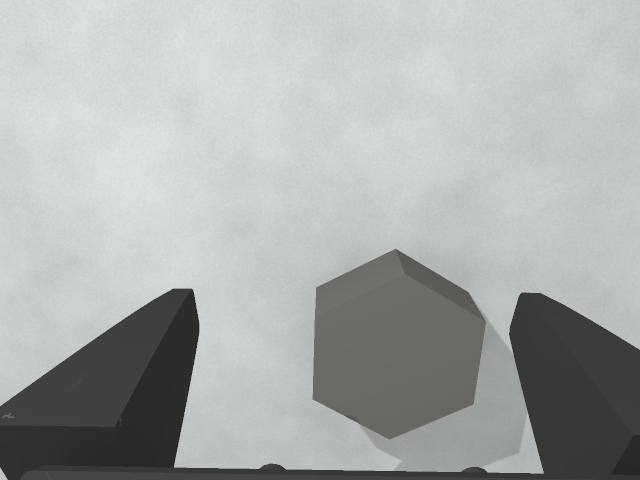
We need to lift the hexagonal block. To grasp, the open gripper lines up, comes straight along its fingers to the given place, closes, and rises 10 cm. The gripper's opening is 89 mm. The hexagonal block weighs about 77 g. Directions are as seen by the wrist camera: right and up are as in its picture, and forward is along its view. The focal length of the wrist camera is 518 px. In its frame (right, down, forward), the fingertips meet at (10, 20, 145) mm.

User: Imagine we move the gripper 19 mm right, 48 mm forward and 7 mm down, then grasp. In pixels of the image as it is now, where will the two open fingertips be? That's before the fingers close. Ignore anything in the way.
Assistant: (278, 309) and (516, 313)

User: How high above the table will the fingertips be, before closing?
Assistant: 20 mm

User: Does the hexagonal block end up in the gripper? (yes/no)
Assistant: yes

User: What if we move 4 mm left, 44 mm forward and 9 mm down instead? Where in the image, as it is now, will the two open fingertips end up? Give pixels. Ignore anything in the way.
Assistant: (213, 316) and (456, 319)

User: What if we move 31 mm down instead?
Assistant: (196, 419) and (514, 424)

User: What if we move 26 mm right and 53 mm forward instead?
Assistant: (296, 290) and (528, 293)

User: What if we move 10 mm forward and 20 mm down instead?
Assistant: (204, 371) and (501, 375)

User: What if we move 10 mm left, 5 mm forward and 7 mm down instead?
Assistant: (166, 329) and (473, 333)

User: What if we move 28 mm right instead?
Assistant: (296, 308) and (614, 312)

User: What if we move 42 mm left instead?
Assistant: (46, 308) and (363, 312)
